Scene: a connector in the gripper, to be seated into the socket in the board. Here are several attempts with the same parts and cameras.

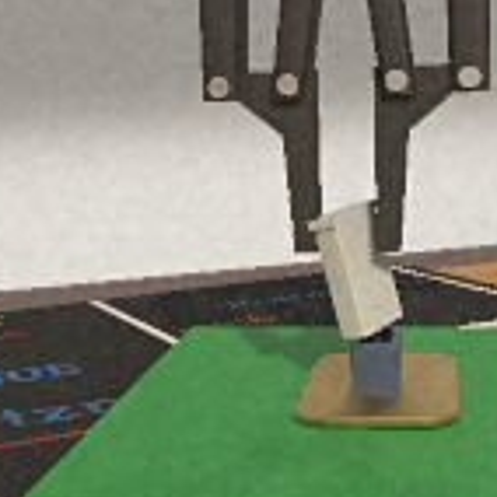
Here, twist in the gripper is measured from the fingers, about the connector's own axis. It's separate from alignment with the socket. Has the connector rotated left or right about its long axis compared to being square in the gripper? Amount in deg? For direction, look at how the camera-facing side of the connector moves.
31° left

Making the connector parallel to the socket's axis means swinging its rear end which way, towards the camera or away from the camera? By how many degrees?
0°

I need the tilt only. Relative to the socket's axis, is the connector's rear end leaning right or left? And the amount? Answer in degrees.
14° left

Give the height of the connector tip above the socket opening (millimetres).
3.0

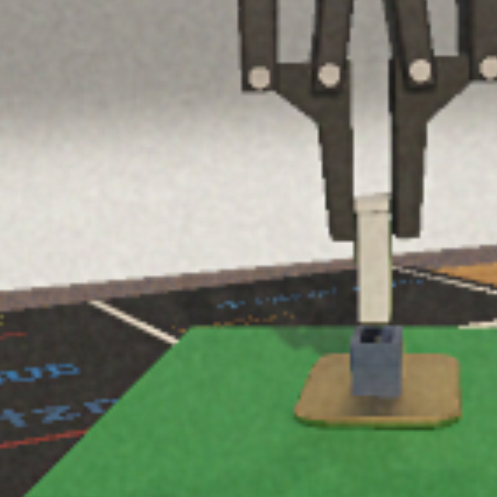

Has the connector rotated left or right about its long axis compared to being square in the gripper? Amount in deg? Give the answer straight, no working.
10° left

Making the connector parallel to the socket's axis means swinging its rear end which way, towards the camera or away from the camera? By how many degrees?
0°

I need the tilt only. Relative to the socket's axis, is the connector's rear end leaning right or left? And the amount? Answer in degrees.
0°

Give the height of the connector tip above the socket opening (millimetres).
4.3

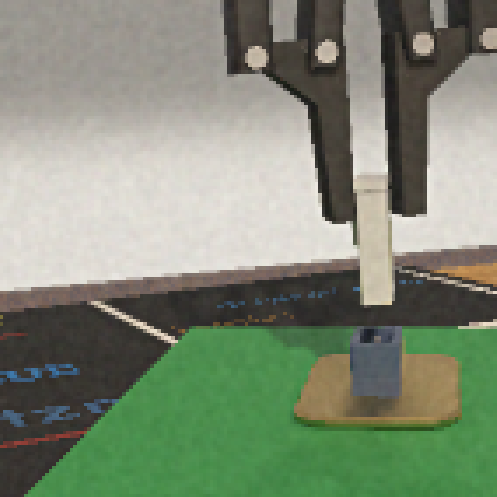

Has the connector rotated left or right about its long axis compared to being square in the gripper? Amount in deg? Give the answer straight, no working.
18° left

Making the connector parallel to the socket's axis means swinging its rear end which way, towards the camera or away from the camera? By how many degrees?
0°

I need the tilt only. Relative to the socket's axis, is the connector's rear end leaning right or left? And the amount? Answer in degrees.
2° left

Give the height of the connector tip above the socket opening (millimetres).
9.4

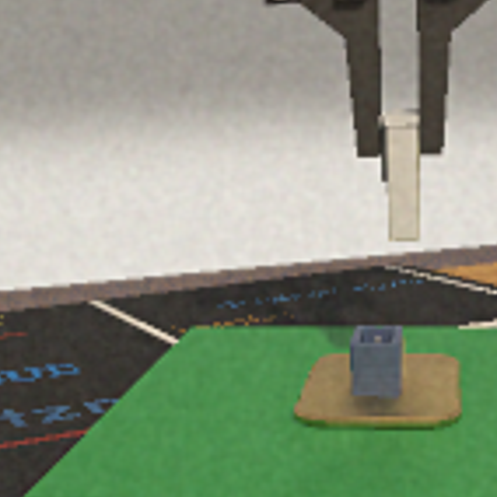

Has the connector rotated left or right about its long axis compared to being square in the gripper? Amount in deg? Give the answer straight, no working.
0°

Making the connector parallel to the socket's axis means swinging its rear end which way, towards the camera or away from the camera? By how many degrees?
3° away

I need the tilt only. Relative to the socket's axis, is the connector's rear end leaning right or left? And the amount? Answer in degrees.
0°

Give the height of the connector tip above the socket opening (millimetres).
23.2
